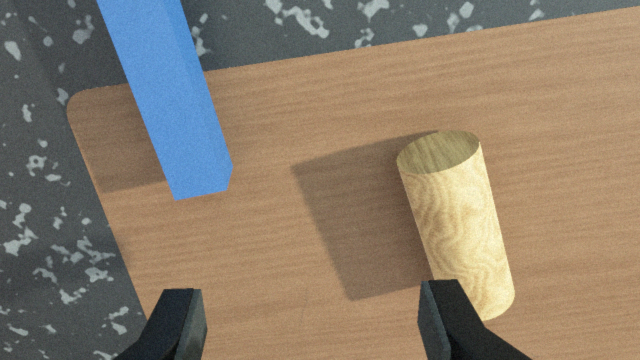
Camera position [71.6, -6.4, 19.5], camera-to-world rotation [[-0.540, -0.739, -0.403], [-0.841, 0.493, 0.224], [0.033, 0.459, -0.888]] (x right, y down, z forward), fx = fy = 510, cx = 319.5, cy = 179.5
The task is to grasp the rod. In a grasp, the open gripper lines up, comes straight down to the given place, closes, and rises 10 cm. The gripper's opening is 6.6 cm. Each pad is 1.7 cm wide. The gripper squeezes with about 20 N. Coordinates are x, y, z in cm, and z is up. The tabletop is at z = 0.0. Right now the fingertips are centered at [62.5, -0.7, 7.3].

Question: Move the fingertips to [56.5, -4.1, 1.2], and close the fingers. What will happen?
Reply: It's held firmly, and lifts cleanly.
